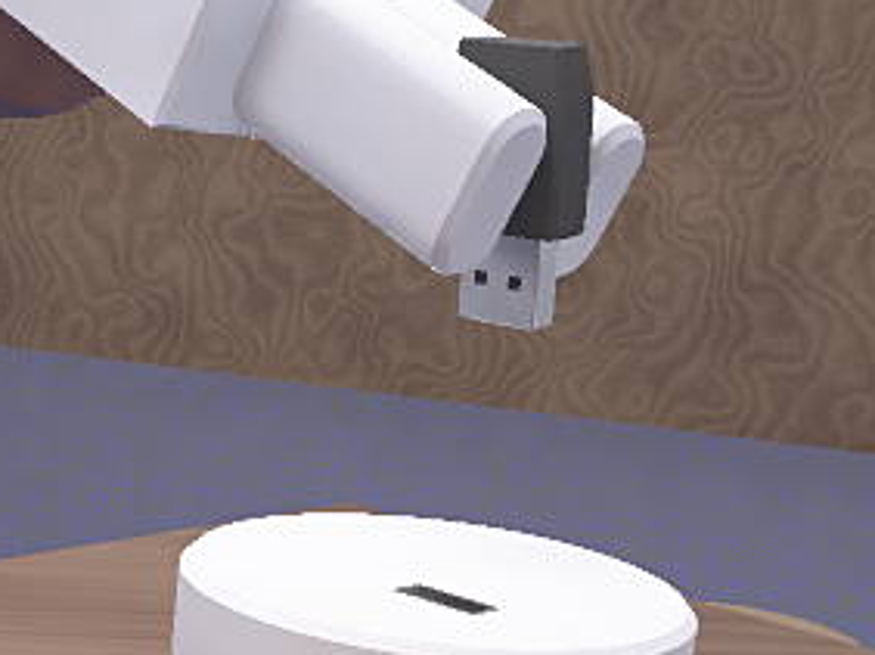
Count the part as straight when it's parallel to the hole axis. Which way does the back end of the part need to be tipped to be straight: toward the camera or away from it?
The back end needs to be tipped away from the camera.
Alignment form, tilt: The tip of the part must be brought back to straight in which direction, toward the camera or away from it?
The tip must be brought back 6° toward the camera.
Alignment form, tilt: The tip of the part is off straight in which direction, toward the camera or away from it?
The tip is off straight by 6° away from the camera.
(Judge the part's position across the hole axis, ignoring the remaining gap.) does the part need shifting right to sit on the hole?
no
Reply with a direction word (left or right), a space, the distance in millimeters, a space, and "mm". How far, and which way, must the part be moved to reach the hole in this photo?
left 3.0 mm
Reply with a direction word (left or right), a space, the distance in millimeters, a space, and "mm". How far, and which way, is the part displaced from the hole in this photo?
right 3.0 mm
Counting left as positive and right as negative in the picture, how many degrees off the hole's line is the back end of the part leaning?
4°
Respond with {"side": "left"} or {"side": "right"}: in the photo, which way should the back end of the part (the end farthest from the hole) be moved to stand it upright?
{"side": "right"}
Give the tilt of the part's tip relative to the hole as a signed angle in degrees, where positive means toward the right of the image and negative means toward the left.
+4°
